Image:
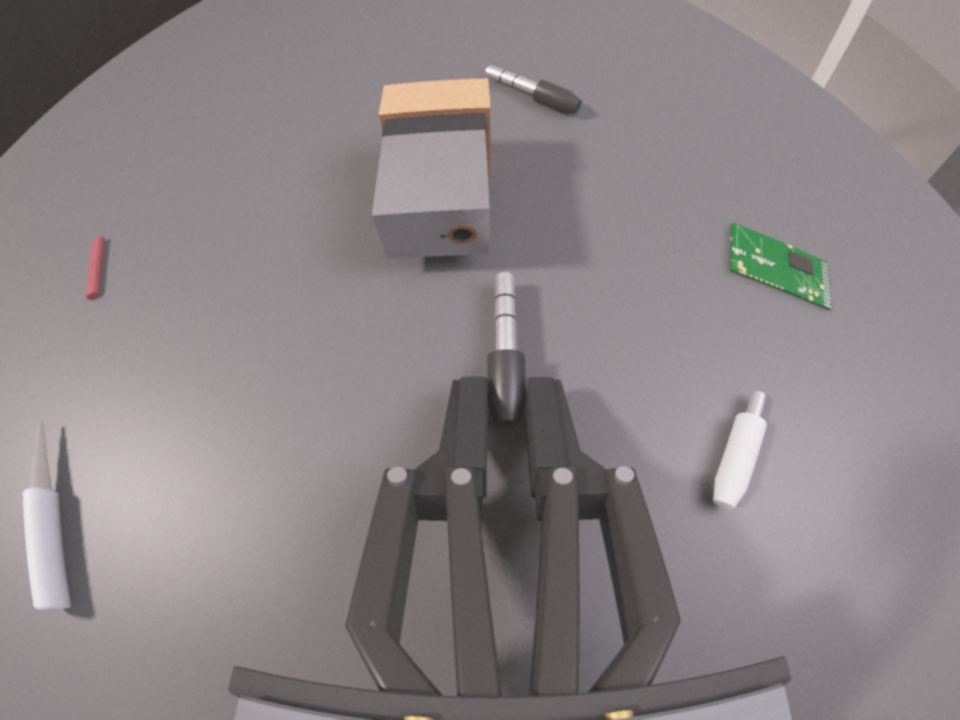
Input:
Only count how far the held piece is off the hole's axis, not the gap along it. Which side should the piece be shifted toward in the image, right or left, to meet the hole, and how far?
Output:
Left, 13.3 mm
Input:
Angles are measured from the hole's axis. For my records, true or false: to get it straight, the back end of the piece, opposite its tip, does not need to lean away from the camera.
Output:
False
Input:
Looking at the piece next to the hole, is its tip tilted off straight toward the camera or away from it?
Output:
Its tip is tilted off away from the camera.
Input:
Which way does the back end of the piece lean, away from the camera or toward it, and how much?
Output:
Toward the camera, 1.7 degrees.
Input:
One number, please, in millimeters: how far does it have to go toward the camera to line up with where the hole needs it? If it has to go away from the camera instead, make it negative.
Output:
+15.0 mm
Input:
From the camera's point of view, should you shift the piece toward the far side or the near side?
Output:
The near side
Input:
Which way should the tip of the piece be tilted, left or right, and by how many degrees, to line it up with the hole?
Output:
Left, 2.2 degrees
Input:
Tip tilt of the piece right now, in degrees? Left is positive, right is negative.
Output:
-2.2°
